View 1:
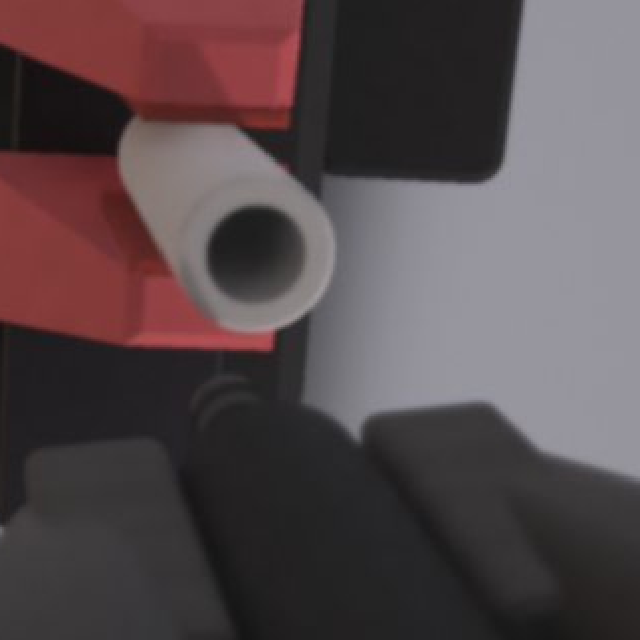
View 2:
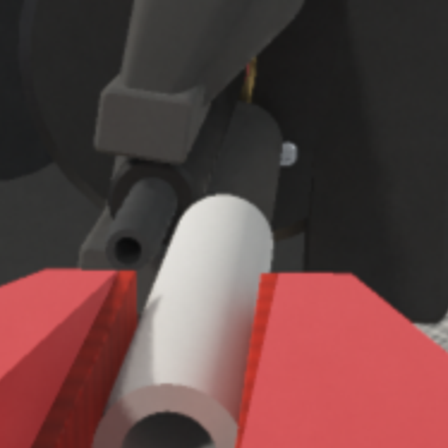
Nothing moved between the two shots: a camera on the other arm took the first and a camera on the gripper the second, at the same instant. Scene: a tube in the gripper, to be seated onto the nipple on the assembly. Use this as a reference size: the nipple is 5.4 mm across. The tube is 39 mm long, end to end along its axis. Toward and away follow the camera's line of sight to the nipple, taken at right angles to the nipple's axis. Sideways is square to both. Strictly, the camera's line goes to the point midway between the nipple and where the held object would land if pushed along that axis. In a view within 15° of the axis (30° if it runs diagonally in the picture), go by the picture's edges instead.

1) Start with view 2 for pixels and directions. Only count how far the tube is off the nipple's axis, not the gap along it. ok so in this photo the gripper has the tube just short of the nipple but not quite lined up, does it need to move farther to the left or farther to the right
farther to the left
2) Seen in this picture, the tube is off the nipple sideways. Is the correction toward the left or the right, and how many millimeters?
Toward the left, 8.2 mm
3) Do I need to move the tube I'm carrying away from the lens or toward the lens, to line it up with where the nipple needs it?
I need to move it away from the lens.
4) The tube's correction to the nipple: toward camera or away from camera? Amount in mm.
Away from camera, 4.2 mm.
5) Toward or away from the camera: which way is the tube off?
Toward the camera
